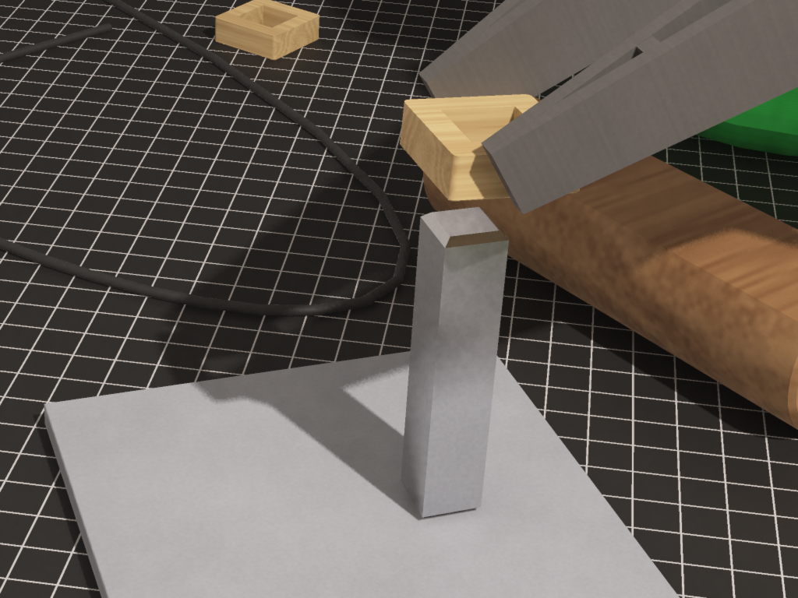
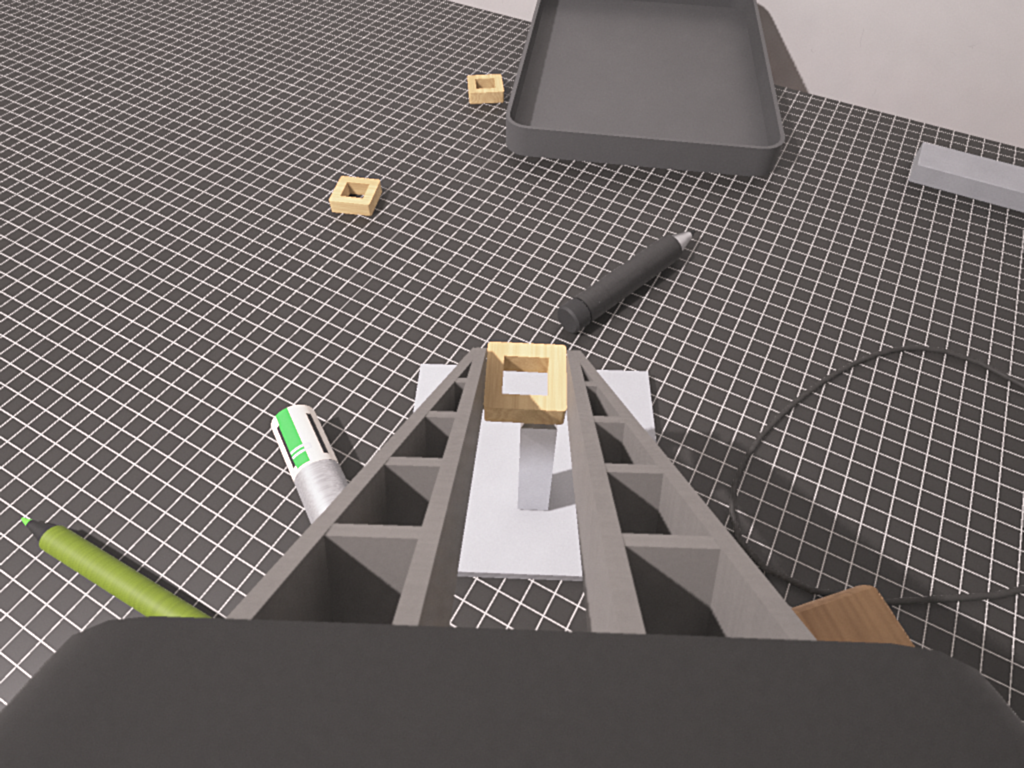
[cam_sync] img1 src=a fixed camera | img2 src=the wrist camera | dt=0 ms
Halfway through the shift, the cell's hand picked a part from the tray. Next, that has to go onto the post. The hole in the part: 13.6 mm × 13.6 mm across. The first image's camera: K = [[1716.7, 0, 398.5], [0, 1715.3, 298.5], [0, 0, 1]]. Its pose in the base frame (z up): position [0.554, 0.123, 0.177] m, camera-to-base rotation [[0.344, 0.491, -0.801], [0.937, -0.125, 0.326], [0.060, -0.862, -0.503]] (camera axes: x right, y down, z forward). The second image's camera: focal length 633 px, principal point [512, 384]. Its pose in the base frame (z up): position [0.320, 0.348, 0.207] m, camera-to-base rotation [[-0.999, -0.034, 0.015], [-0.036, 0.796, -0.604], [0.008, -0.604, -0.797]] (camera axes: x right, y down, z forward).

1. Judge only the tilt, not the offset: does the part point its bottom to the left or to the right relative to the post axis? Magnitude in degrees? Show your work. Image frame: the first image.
Bottom at [488, 168]
10 mm back along its center line: [495, 112]
If it were straight, that would be at [493, 113]
The difference has a component of 2.1 px to the right
At about 6.08 px/mm, that's 2.1 / 6.08 = 0.3 mm
Its rear end leans asin(0.3 / 10) = 2° that way, so its bottom points to the left
Answer: left, 2 deg
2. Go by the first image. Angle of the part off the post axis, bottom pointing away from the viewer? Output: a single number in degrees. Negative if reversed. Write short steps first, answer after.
If it were straight, the part would be seen about 64° from end-on
It's seen about 67° from end-on
Its rear end leans 67 - 64 = 3° away from the viewer, so its bottom points toward the viewer
Answer: -3
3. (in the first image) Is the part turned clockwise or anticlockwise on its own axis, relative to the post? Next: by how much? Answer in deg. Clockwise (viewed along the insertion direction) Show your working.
Across its bottom, its midline runs from [422, 172] to [551, 164]
Matched to the post, that would run from [422, 172] to [551, 164]
So it's rolled about 0°
Answer: 0 deg
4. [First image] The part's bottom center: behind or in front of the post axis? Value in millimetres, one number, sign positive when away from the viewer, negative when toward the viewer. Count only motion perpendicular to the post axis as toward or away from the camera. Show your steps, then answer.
The first image: bottom at [488, 168], post at [464, 221]
The second image: bottom at [524, 390], post at [539, 411]
Let g be the gap along the axis, d the offset away from the first image's camera, and s the offset to the right in the first image
s ≈ 3.1 mm
In the first image it looks 9.2 mm out along the axis: 0.89 g + 0.46 d = 9.2
In the second image it looks -4.8 mm across the axis (right is positive): 0.93 d - 0.37 s = -4.8
Solving: g = 12.4 mm, d = -3.9 mm
Answer: -3.9
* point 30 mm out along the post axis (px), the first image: [479, 59]
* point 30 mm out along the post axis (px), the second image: [543, 350]
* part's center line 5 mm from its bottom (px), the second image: [525, 381]
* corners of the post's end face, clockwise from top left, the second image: [525, 399], [553, 400], [553, 423], [524, 422]
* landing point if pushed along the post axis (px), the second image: [523, 413]
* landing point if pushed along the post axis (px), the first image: [481, 233]
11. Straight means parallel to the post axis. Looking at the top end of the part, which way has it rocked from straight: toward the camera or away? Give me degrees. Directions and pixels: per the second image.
Toward the camera, 3°
